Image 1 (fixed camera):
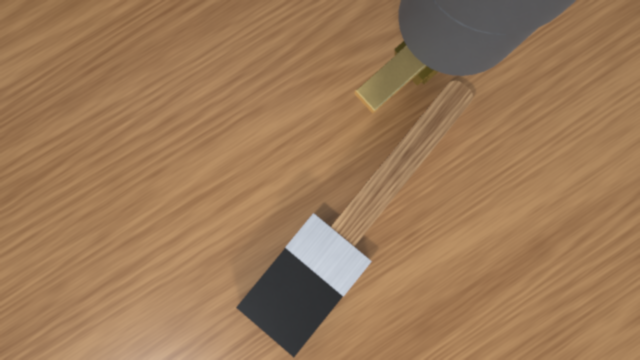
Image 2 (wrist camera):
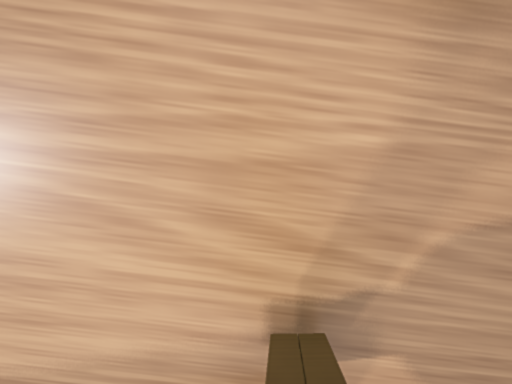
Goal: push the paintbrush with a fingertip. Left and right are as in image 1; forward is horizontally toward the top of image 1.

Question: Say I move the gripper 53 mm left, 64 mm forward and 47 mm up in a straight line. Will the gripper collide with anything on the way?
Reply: No.
